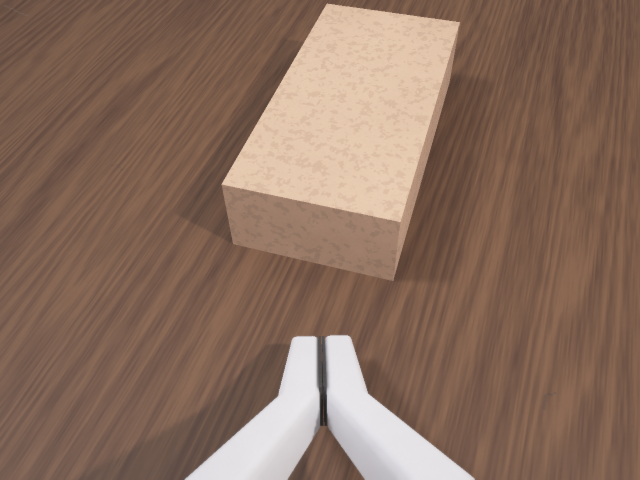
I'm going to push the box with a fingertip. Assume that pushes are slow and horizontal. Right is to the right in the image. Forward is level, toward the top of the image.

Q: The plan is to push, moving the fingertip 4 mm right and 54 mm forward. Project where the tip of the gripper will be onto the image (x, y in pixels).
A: (334, 202)

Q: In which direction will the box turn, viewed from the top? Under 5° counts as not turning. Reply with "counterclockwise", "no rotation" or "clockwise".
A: no rotation

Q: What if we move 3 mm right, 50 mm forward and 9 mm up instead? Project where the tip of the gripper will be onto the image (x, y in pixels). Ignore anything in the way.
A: (330, 192)

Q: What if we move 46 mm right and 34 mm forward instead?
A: (477, 251)

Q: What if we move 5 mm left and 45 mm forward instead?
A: (306, 225)

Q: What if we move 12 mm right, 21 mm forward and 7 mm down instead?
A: (363, 301)

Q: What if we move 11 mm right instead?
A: (364, 353)

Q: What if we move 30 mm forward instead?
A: (321, 262)
